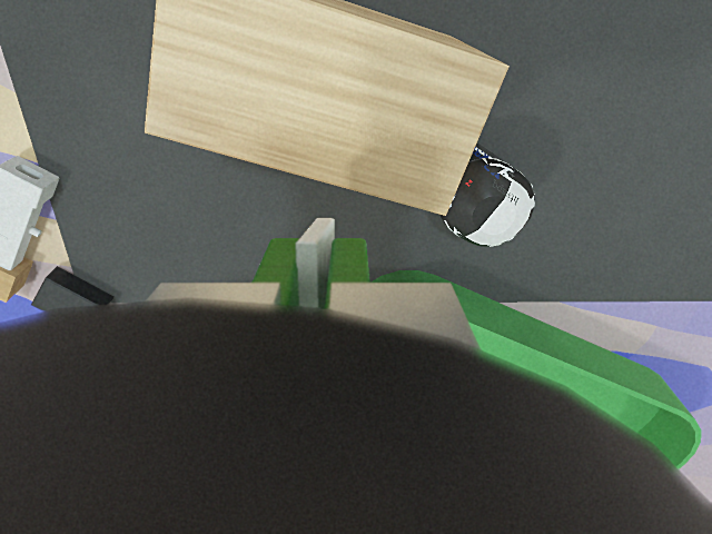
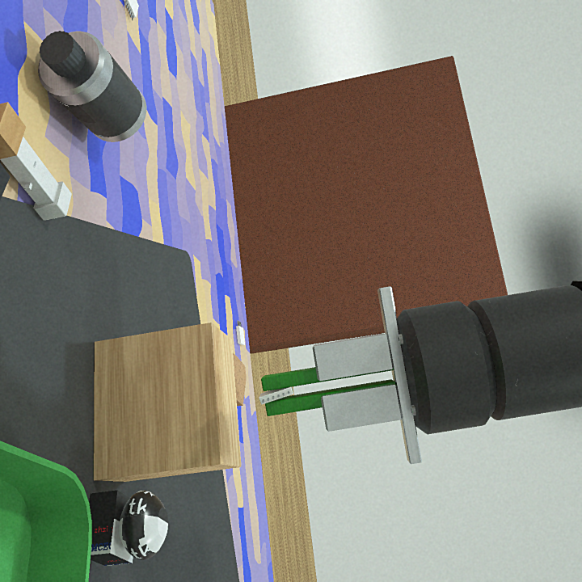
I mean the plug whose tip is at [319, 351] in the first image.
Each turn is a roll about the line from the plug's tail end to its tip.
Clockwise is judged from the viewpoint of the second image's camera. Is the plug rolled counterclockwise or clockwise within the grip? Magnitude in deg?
9 deg counterclockwise
